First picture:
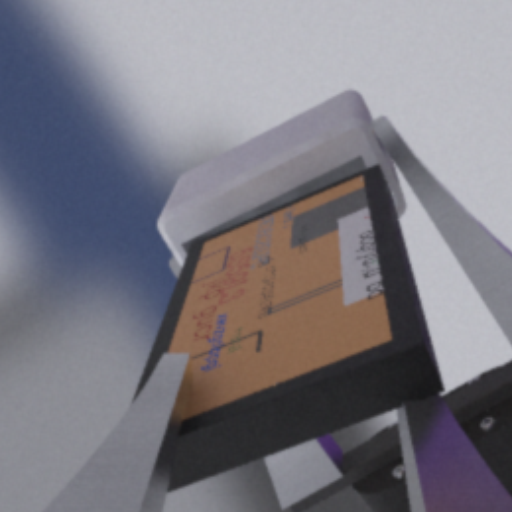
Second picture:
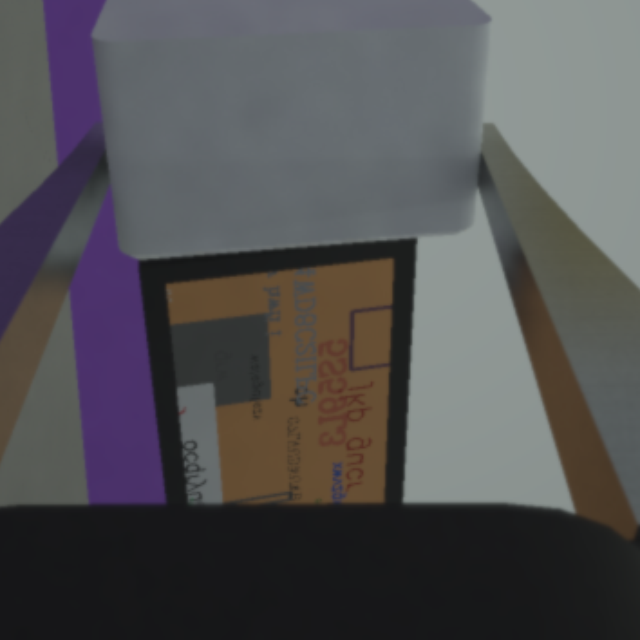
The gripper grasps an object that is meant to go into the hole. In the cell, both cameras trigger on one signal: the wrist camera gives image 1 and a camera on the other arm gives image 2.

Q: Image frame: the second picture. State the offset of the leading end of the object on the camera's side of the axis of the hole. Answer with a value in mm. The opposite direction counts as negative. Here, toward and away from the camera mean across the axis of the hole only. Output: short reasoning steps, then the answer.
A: The second picture: tip at (278, 237), hole at (297, 206)
The first picture: tip at (290, 220), hole at (277, 217)
Let g be the gap along the axis, d the offset away from the second picture's camera, and s the offset to the right in the second picture
s ≈ -4.3 mm
In the second picture it looks 6.7 mm out along the axis: 0.86 g - 0.51 d - 0.01 s = 6.7
In the first picture it looks 3.8 mm across the axis (right is positive): -0.63 d - 0.78 s = 3.8
Solving: g = 7.3 mm, d = -0.7 mm
=> 0.7

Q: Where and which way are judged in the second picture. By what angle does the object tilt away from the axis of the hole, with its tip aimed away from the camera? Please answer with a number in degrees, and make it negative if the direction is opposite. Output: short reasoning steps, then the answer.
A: Tip at (278, 237)
50 mm back along its center line: (284, 411)
If it were straight, that would be at (284, 411)
The difference has a component of 0.0 px nearer to the camera
At about 3.08 px/mm, that's 0.0 / 3.08 = 0.0 mm
Its back end leans asin(0.0 / 50) = 0° that way
=> 0

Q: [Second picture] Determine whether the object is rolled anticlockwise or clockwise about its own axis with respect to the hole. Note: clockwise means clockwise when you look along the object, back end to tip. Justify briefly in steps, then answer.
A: Across its tip, its midline runs from (138, 252) to (410, 223)
Matched to the hole, that would run from (139, 248) to (412, 227)
So it's rolled about 3° clockwise
=> clockwise

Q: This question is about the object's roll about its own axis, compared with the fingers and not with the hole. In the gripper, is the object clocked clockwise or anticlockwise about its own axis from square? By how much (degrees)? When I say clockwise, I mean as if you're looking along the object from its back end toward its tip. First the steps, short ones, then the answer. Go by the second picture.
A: Across its tip, its midline runs from (138, 252) to (410, 223)
Square in the fingers, that would run from (150, 285) to (386, 198)
So it's rolled about 24° anticlockwise
=> 24 deg anticlockwise
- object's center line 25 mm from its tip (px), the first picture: (287, 251)
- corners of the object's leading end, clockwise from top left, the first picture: (190, 243), (379, 163), (392, 195), (207, 273)
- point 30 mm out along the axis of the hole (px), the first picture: (273, 253)
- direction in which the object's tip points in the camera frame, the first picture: [0.01, -0.44, 0.90]
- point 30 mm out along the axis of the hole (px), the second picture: (300, 319)
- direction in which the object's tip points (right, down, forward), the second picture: [0.00, -0.92, -0.40]
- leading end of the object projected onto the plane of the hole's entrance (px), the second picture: (277, 209)
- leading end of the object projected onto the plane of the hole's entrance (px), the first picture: (291, 212)
